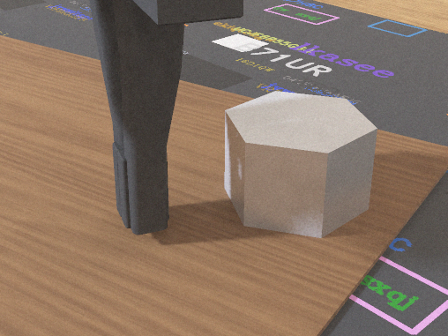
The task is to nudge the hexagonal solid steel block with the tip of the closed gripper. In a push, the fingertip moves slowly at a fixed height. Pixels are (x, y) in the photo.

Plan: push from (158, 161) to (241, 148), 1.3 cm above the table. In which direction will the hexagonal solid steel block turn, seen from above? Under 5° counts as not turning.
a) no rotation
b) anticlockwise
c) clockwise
c
